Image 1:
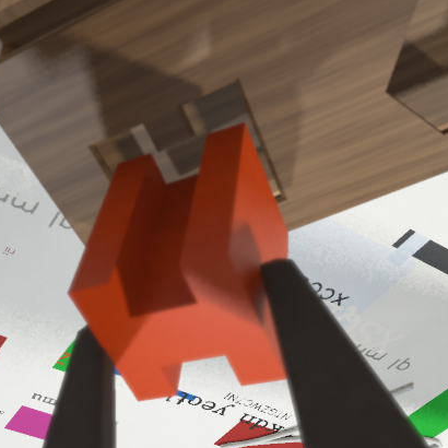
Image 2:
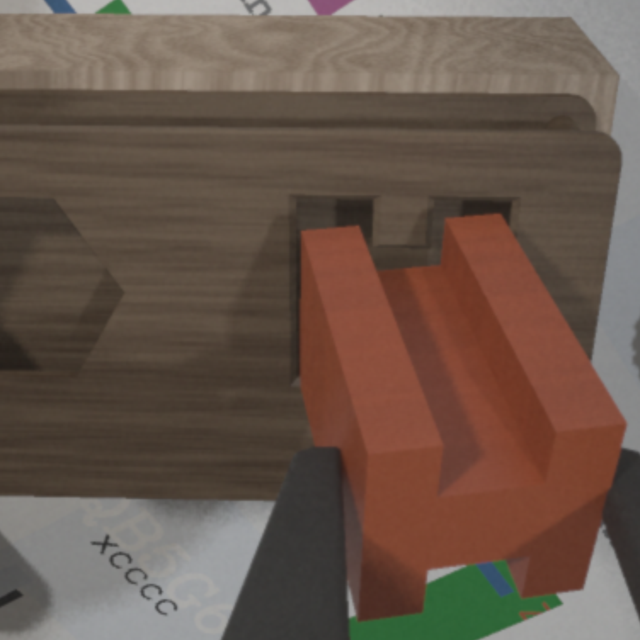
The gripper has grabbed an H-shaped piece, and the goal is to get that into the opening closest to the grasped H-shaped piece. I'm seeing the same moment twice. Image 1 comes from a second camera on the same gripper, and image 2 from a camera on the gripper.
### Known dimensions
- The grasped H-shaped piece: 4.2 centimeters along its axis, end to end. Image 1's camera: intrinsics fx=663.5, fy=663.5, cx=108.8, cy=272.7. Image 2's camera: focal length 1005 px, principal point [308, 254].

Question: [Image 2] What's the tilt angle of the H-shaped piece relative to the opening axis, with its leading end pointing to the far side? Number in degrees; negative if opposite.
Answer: -9.2
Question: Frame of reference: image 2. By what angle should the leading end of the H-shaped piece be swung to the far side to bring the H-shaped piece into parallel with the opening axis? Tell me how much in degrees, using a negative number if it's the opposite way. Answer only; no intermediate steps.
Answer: 9.2
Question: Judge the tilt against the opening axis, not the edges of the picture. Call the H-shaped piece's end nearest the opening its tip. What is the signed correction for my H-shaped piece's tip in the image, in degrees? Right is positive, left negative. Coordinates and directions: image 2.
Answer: 10.1°
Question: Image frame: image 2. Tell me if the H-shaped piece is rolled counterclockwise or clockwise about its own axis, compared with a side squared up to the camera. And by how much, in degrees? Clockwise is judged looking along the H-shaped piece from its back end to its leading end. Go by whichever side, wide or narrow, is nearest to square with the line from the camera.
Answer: 20.2° clockwise
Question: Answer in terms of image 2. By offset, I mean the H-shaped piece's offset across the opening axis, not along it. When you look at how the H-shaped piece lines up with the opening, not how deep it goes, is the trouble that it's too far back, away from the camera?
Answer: No
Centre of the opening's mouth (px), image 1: [191, 173]
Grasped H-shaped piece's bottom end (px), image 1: [203, 198]
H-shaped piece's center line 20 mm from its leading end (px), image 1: [192, 256]
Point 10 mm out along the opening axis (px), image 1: [196, 200]
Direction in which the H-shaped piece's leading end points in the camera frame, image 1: [0.21, -0.64, 0.74]
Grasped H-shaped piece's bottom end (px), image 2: [396, 303]
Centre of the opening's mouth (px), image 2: [399, 296]
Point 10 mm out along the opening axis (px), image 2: [403, 330]
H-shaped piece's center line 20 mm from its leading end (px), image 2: [432, 395]
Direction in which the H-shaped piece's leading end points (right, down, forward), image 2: [-0.17, -0.57, 0.81]
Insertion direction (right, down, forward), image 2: [0.03, -0.46, 0.89]
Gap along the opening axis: 6.6 mm
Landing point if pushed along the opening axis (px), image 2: [394, 281]
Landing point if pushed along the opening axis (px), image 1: [199, 181]
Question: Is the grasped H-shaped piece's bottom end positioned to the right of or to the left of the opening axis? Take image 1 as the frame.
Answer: Right
